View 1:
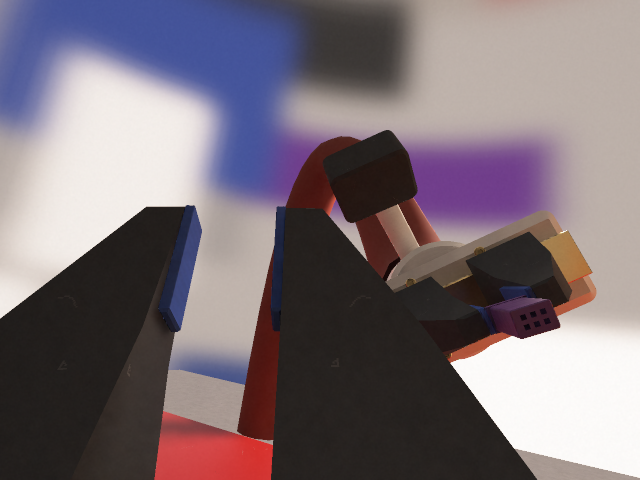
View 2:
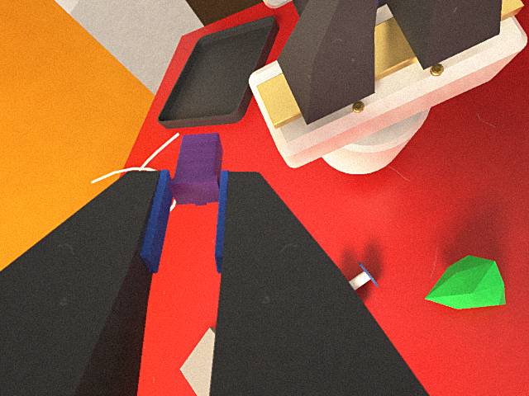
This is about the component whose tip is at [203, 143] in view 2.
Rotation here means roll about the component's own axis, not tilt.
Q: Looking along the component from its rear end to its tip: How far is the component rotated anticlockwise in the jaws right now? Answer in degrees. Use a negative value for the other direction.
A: 6.8
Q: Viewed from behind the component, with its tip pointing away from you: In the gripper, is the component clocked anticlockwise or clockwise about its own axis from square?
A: anticlockwise
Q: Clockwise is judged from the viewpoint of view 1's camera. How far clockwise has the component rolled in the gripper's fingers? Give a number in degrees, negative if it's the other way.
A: 6.8
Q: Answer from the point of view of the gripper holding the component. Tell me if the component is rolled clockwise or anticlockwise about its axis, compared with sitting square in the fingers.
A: anticlockwise
